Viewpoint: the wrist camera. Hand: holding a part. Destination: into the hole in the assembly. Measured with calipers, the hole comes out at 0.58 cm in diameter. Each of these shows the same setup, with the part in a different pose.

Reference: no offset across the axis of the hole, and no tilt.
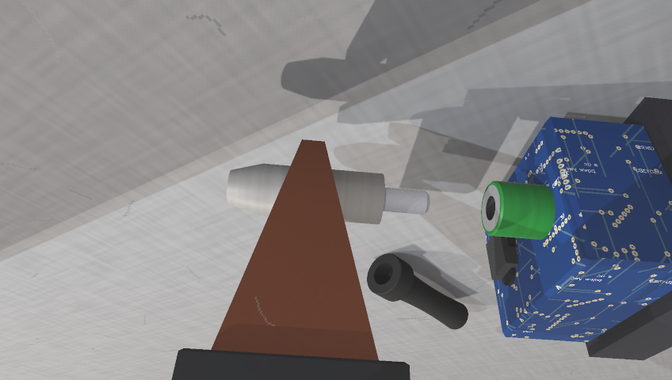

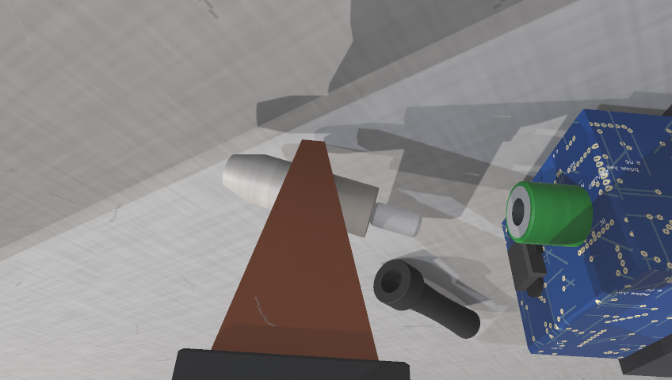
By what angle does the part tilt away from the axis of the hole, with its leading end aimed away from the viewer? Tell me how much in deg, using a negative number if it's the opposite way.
-10
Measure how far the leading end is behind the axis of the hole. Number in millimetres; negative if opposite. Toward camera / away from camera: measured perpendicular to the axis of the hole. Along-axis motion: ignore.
+8
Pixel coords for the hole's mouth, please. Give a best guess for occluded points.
(518, 211)

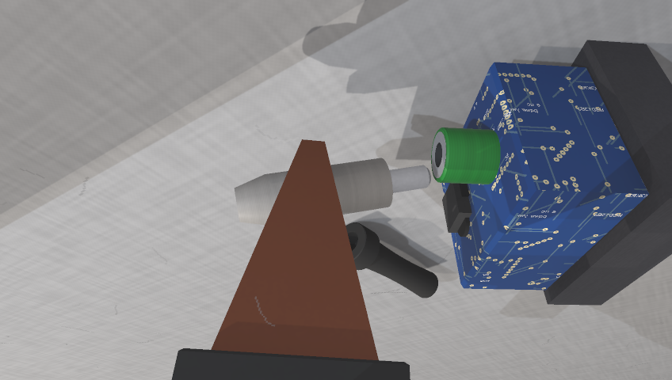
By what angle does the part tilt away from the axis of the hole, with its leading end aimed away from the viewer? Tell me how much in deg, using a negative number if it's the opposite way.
+8
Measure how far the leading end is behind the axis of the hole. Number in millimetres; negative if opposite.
+3
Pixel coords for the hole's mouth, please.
(438, 155)

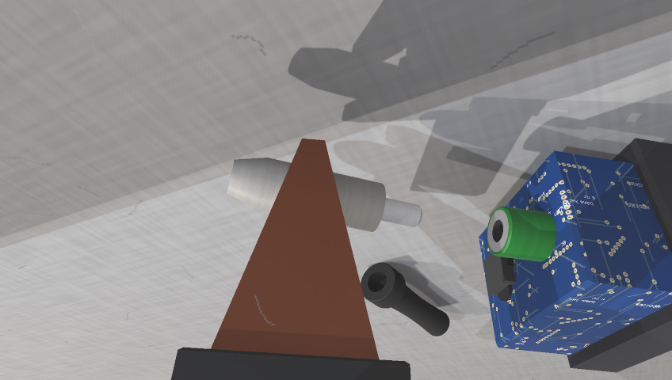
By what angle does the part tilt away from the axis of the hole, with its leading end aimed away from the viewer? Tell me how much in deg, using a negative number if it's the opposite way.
+6
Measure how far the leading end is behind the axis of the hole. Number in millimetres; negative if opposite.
-4
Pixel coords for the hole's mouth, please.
(497, 230)

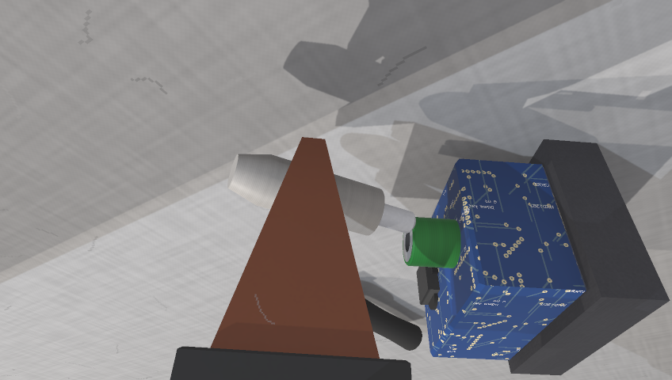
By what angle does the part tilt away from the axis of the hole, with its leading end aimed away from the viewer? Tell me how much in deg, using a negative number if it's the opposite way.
+17
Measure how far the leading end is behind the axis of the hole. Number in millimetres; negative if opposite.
-7
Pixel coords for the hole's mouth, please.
(407, 241)

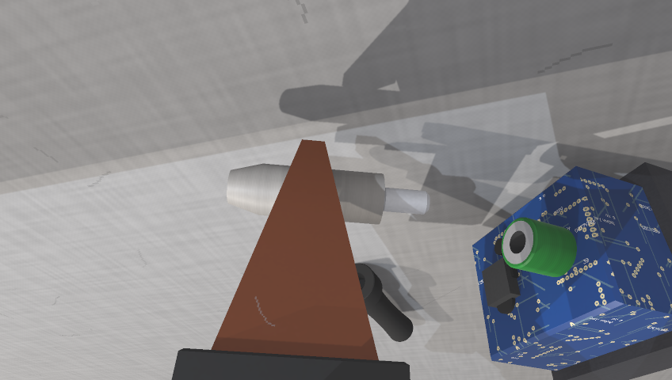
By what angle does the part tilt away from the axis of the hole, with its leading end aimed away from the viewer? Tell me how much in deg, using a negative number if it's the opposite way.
-13
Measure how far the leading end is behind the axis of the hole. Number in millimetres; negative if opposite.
0
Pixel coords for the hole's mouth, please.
(517, 242)

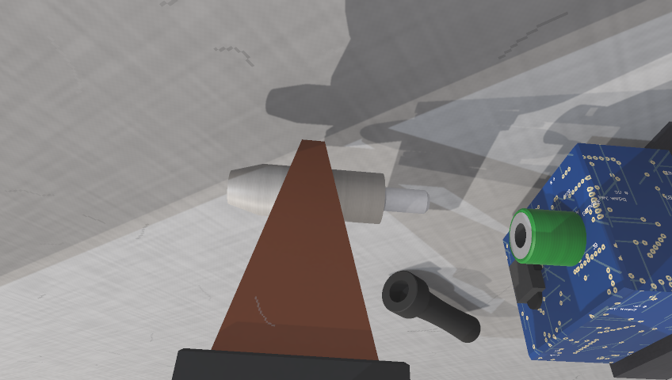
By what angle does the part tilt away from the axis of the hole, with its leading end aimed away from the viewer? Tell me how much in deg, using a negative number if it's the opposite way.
-1
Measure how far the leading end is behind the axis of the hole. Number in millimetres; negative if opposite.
+1
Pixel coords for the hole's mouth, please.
(520, 235)

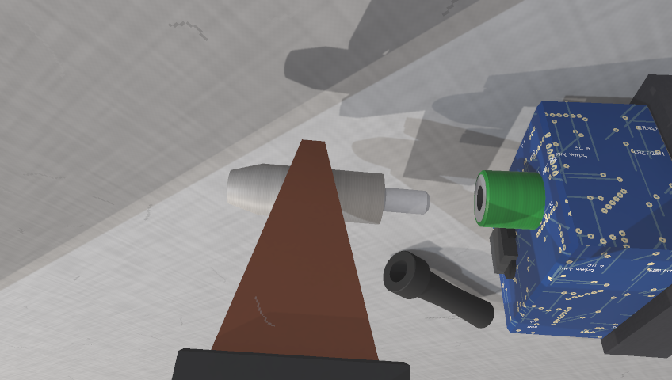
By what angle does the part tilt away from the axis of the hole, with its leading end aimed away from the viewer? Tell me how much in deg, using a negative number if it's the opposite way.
+7
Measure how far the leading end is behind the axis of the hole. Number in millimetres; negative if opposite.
+2
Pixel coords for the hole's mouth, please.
(479, 198)
